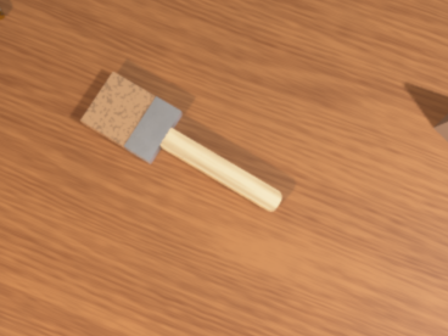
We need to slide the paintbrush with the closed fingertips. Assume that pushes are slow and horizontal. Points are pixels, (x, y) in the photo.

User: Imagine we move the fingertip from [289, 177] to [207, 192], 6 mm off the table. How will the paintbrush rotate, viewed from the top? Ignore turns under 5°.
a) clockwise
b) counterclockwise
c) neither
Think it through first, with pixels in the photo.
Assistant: In the photo, it goes mostly left.
The center of mass is at [166, 137].
The push's line passes below the center of mass.
Pushing left, below the center of mass, turns it clockwise.
Answer: a
